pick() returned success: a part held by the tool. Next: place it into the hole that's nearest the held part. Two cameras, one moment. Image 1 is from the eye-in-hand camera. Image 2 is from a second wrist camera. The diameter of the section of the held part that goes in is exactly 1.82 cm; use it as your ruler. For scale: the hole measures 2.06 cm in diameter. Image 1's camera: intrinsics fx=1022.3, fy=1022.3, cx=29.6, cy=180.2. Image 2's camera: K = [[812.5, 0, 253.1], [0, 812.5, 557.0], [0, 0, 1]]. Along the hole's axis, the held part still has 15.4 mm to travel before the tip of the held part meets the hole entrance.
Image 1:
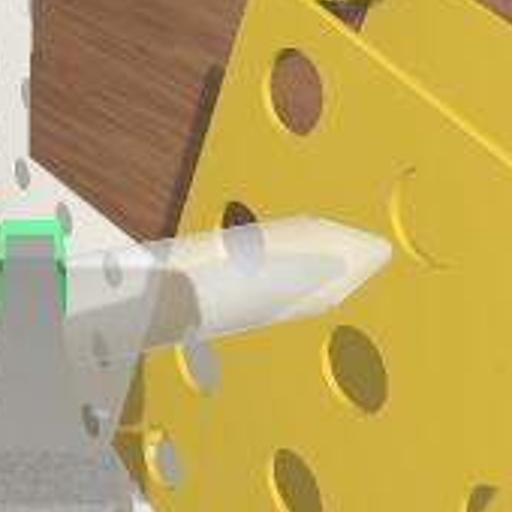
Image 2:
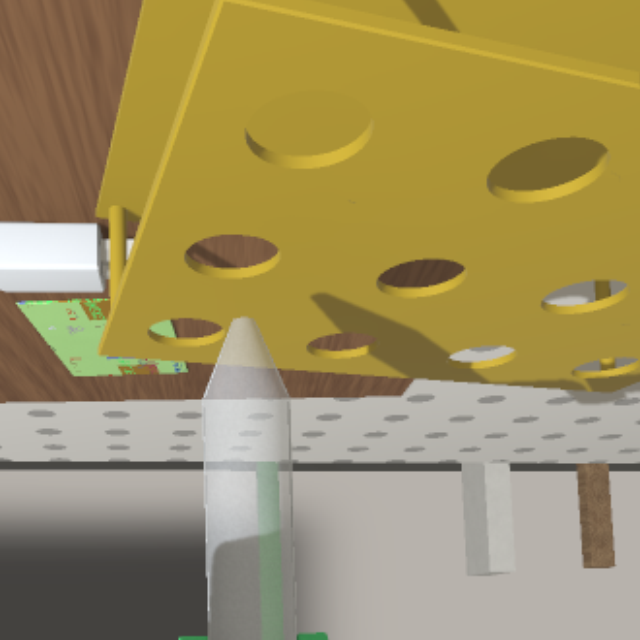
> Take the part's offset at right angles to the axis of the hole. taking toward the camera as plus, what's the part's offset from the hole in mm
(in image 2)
+4 mm
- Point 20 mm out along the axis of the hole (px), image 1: [352, 236]
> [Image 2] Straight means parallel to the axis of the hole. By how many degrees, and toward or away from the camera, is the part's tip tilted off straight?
5.3 degrees, toward the camera.
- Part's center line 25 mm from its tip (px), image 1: [271, 271]
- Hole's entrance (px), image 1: [429, 217]
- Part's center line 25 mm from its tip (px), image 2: [247, 441]
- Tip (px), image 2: [243, 320]
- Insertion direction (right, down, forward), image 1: [0.89, -0.17, 0.42]
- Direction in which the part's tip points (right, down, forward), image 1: [0.93, -0.14, 0.34]
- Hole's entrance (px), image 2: [232, 257]
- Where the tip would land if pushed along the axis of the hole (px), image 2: [241, 249]
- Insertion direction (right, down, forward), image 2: [-0.03, -1.00, 0.09]
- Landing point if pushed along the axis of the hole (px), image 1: [442, 234]
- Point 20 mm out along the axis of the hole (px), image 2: [234, 348]
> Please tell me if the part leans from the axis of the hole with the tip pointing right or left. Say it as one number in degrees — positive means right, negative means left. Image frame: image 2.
0.0
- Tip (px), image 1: [383, 249]
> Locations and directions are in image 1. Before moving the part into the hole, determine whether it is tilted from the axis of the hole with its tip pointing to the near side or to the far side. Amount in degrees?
4.4 degrees to the near side
